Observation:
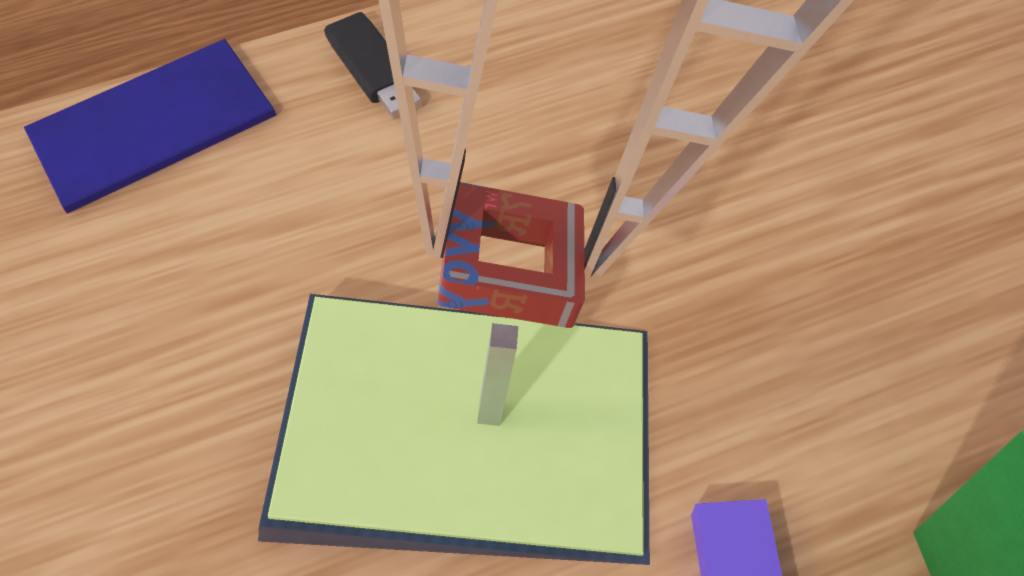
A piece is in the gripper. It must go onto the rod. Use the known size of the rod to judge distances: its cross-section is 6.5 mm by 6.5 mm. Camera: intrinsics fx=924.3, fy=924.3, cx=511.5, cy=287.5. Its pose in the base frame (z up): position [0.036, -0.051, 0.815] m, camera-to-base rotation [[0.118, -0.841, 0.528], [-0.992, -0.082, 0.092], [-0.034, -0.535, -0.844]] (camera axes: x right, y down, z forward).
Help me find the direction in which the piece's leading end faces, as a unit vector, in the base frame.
[-0.17, 0.22, -0.96]

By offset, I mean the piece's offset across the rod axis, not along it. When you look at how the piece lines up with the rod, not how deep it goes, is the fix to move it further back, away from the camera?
No

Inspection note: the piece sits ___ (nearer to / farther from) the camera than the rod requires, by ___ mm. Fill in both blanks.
Farther from, 13.4 mm

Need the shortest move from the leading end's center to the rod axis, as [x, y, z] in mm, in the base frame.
[-13.5, -1.4, -0.1]

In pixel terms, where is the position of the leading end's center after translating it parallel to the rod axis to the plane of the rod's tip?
(505, 288)

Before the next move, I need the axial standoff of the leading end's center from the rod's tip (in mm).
10.2 mm

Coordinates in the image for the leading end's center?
(509, 266)

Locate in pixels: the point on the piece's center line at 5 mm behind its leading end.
(513, 252)

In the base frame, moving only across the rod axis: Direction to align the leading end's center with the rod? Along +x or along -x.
-x

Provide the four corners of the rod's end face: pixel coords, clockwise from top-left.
(492, 323), (518, 325), (516, 349), (489, 346)

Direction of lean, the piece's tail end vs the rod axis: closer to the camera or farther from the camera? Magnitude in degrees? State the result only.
Farther, 10°

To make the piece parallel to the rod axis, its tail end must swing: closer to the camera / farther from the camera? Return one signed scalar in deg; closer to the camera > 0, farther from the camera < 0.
10

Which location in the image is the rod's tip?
(504, 336)
